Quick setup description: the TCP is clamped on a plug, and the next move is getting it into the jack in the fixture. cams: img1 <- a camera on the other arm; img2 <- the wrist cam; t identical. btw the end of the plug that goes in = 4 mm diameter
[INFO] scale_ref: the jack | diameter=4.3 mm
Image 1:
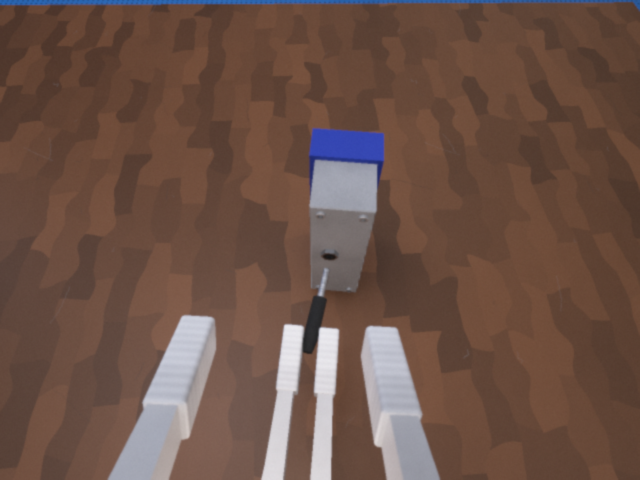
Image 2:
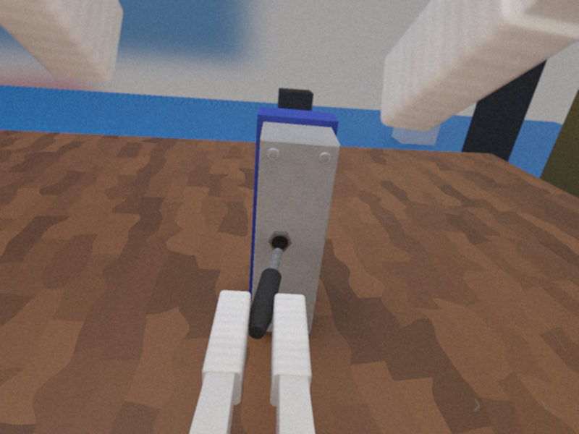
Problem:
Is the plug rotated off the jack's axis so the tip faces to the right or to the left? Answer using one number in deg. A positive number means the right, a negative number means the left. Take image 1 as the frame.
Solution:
8
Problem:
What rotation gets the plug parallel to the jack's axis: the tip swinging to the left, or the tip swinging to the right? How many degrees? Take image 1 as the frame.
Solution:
left, 8 degrees
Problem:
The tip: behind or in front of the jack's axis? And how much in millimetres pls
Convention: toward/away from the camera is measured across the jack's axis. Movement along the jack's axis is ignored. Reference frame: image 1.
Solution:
in front, 0.7 mm
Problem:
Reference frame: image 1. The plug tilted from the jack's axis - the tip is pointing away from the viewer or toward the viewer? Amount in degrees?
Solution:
0 degrees
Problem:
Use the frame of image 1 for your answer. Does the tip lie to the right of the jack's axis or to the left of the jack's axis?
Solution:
left
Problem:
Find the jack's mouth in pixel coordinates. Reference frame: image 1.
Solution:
[329, 256]
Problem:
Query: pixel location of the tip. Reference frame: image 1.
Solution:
[327, 269]
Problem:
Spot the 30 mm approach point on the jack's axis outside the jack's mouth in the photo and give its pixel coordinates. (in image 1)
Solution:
[325, 306]
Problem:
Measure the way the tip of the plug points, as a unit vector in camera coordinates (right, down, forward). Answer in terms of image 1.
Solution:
[0.22, -0.84, 0.49]
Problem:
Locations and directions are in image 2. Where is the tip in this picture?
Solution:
[278, 251]
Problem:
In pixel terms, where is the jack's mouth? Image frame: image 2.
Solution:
[279, 242]
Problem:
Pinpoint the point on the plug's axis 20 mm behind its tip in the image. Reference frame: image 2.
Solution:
[270, 279]
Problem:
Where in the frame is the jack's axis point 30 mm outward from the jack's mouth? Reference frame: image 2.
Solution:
[279, 285]
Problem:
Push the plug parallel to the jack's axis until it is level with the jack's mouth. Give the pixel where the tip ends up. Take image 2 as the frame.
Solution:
[278, 241]
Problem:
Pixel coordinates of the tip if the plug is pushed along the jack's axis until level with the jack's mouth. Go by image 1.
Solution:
[328, 256]
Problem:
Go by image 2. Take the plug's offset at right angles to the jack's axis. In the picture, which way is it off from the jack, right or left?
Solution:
left
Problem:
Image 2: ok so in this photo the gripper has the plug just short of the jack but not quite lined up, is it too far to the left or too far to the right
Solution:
too far to the left
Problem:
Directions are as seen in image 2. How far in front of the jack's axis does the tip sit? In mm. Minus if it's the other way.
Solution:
0.7
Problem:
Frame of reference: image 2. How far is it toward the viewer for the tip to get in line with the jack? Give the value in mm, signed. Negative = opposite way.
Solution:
-0.7
